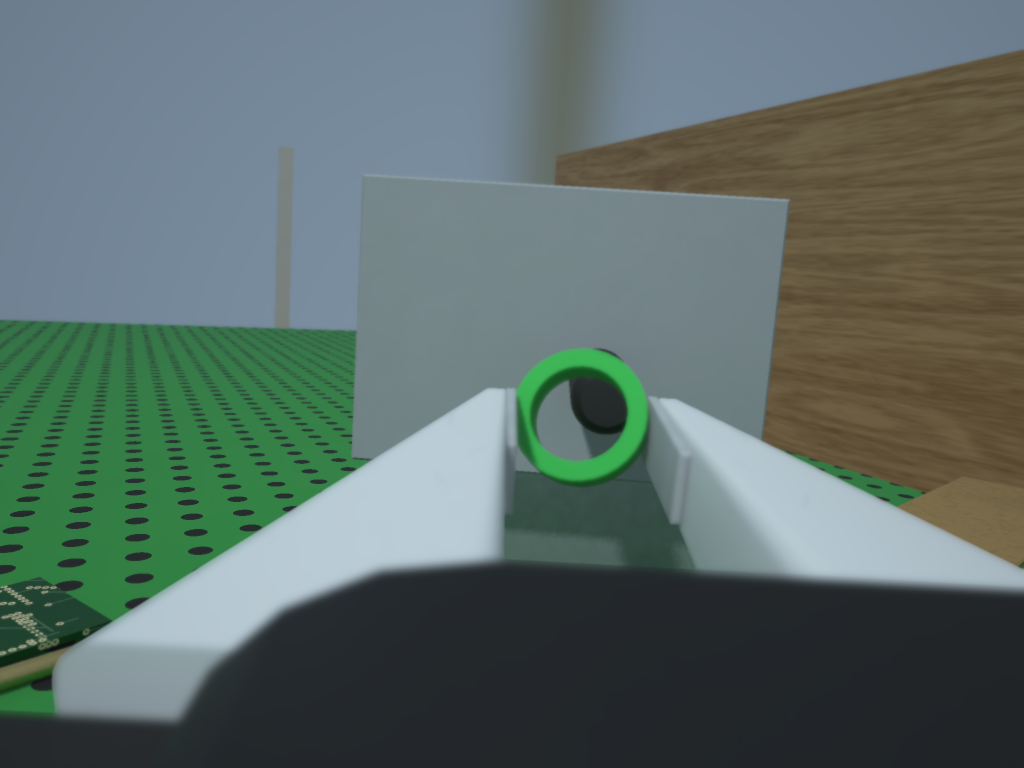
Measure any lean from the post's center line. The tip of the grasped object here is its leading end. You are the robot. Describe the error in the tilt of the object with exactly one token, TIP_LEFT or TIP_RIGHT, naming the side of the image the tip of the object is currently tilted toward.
TIP_RIGHT
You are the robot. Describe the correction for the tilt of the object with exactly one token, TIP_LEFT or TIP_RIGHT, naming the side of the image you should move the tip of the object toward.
TIP_LEFT
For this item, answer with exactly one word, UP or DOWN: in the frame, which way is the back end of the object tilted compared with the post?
UP
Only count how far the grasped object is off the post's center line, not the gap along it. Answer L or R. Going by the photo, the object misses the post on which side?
L
